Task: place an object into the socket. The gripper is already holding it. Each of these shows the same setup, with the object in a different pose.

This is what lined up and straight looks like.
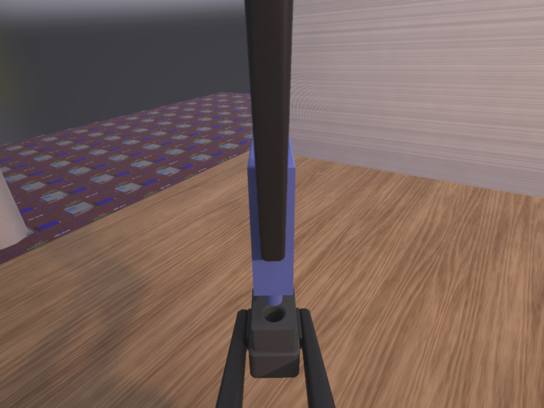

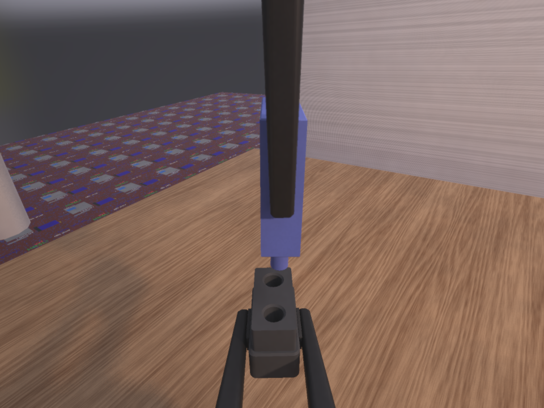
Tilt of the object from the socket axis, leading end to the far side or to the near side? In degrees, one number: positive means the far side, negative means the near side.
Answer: -1
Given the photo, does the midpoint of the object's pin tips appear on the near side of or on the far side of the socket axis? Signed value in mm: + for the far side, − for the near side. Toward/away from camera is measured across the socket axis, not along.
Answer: 5.9
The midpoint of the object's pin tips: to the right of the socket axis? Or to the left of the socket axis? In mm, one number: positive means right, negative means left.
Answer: 2.2
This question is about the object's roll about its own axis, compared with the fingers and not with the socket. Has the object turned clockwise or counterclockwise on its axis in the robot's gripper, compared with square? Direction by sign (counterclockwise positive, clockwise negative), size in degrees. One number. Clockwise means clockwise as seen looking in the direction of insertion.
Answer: 0
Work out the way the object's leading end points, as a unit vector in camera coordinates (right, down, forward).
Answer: [-0.01, 0.89, 0.45]

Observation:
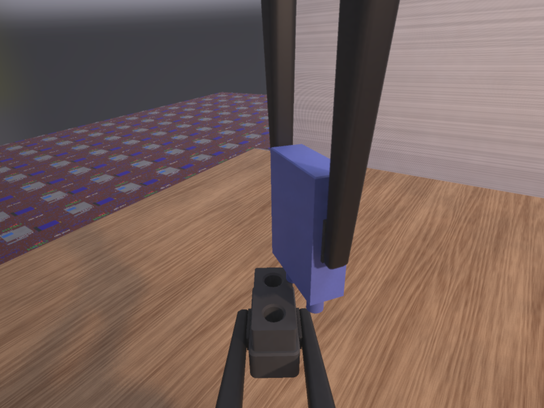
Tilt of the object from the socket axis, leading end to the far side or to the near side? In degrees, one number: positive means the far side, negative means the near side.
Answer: -3
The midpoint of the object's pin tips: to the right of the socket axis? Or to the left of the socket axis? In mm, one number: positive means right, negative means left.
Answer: 11.7
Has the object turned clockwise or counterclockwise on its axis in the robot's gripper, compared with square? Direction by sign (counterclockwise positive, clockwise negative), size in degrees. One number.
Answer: 0
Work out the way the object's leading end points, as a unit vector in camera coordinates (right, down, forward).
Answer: [0.01, 0.91, 0.41]

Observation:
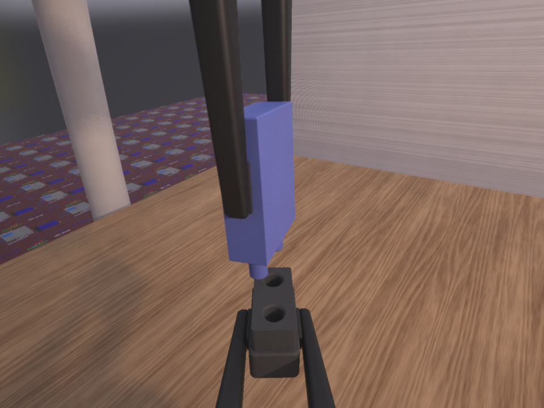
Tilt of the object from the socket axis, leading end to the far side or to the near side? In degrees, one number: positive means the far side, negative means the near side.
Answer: -5
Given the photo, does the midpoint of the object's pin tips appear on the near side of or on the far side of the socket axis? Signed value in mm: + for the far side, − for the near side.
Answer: 0.0
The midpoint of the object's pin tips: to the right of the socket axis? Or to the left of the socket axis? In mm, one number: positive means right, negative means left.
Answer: -2.0
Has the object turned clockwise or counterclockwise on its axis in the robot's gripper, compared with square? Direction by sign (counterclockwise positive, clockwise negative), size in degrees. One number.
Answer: 0
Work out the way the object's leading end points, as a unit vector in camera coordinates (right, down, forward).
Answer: [0.05, 0.92, 0.38]

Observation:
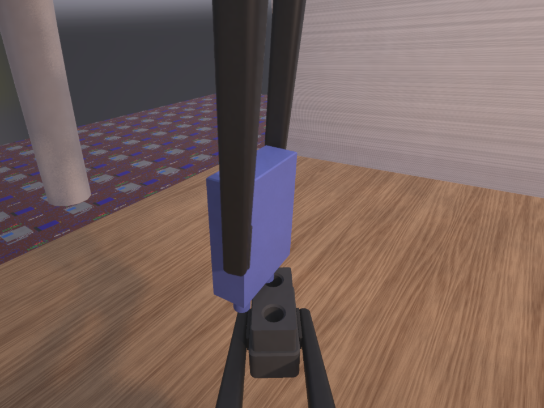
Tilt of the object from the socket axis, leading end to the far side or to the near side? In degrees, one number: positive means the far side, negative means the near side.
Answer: 1
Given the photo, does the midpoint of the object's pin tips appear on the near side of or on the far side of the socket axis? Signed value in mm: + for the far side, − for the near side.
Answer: 1.6
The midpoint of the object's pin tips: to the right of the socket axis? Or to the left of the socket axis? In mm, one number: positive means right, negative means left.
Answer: -7.3
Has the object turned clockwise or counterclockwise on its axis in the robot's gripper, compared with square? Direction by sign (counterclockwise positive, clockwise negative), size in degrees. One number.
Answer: -16
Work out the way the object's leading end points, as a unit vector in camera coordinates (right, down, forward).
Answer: [-0.04, 0.88, 0.47]

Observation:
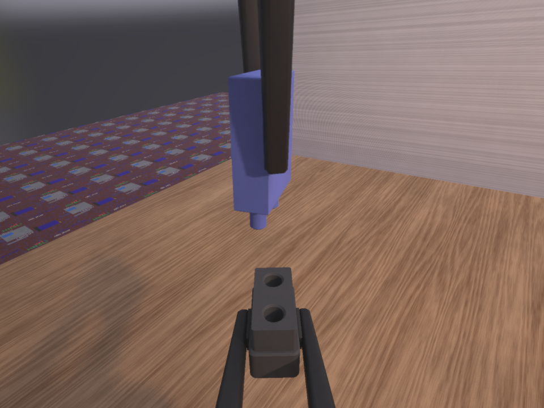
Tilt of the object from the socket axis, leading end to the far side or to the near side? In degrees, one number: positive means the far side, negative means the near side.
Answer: -2
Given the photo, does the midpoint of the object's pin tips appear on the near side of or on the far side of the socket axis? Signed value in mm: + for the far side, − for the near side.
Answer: 19.1
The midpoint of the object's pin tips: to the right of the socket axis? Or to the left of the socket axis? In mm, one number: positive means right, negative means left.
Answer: -2.6
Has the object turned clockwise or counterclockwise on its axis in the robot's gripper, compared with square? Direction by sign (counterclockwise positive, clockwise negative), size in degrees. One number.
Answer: -27
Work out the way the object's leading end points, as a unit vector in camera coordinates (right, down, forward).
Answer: [-0.01, 0.90, 0.43]

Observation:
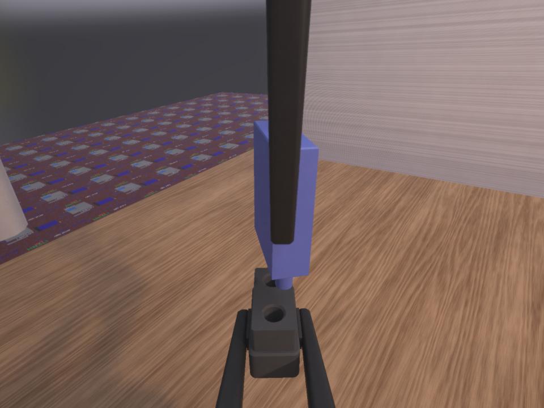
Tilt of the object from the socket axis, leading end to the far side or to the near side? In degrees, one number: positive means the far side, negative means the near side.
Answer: -1
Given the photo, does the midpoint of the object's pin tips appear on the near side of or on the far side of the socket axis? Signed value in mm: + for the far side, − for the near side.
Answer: 4.5
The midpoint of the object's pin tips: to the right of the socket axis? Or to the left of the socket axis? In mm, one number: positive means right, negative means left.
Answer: 1.9
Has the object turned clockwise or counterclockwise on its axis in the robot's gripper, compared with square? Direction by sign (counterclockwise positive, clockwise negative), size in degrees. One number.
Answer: 12
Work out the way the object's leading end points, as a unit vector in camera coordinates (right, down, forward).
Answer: [-0.02, 0.90, 0.44]

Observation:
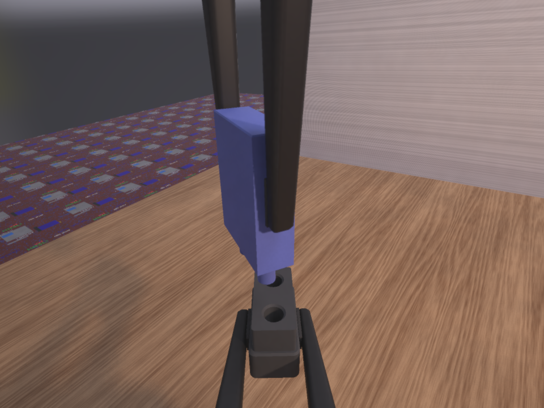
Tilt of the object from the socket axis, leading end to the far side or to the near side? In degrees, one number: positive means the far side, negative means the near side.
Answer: 0
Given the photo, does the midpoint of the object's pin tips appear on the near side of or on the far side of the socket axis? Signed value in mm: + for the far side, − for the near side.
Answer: 0.8
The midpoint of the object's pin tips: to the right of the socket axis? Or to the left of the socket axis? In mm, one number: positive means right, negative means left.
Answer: -6.0
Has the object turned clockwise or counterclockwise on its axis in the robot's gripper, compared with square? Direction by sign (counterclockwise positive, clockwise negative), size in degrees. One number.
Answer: 0
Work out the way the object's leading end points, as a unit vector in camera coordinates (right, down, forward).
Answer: [0.01, 0.89, 0.46]
